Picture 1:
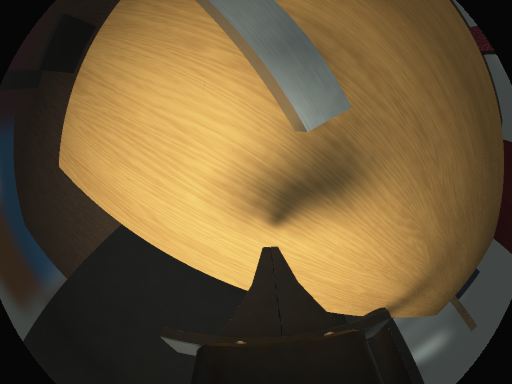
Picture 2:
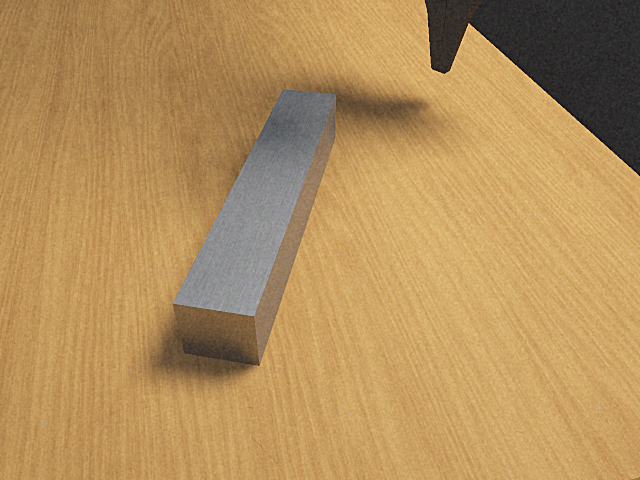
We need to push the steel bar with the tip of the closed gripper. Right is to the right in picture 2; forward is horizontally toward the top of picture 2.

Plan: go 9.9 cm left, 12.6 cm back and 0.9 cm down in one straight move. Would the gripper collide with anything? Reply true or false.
true
